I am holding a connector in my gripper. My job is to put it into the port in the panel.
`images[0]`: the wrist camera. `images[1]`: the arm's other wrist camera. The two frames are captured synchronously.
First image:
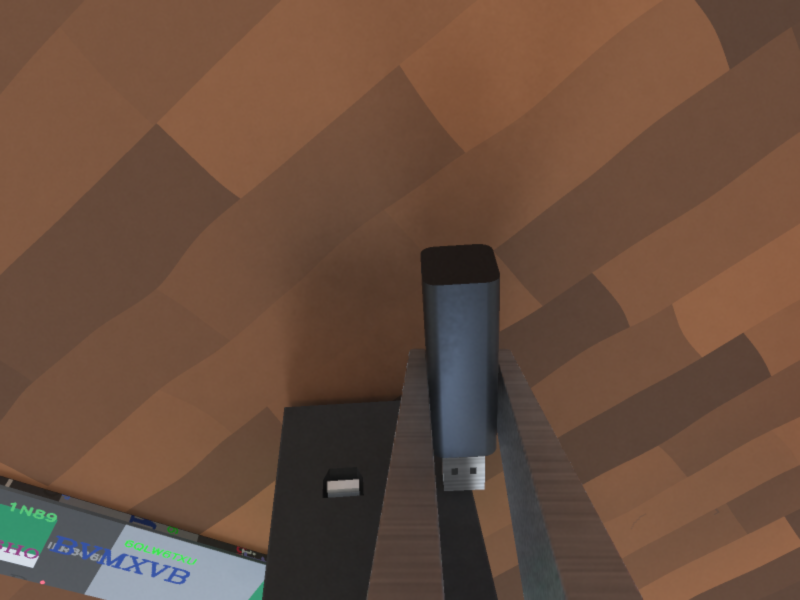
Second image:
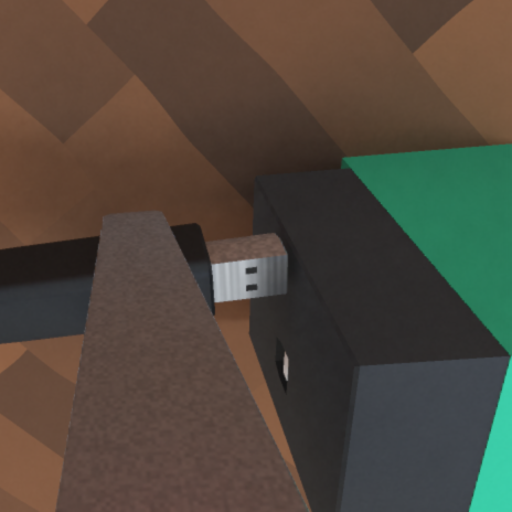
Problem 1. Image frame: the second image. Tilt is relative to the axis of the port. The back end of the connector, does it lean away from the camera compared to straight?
Yes

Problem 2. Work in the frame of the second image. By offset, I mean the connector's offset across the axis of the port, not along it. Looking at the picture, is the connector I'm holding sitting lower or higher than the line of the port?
higher

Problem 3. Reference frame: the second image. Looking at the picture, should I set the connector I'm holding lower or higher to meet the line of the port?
lower

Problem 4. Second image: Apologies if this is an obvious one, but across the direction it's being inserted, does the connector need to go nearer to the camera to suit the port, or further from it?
further

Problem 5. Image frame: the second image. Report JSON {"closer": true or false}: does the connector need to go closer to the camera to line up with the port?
{"closer": false}

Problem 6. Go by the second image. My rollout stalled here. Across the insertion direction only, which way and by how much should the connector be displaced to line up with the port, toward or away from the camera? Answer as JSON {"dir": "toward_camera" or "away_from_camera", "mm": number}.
{"dir": "away_from_camera", "mm": 17.2}

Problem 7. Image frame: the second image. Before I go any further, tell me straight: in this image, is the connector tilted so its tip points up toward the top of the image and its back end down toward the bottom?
Yes
